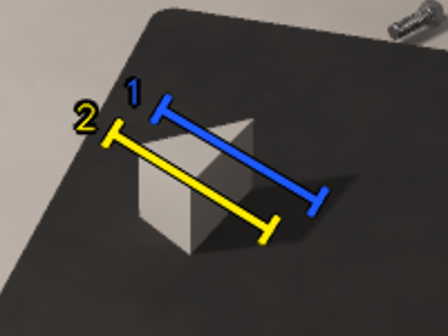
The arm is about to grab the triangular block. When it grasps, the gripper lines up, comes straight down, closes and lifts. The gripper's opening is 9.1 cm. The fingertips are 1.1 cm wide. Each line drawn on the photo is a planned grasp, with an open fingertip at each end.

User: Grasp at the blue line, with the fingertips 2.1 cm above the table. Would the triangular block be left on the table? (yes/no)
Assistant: no
